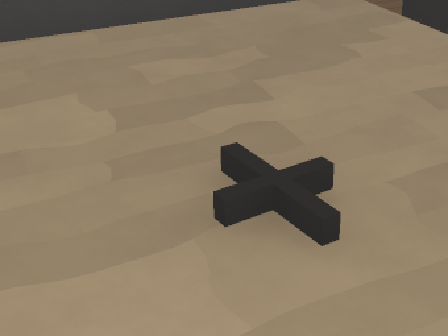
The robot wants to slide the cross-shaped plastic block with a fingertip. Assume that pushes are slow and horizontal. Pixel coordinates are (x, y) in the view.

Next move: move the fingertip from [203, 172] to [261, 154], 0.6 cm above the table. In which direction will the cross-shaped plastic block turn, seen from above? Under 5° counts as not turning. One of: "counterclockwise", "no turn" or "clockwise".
clockwise
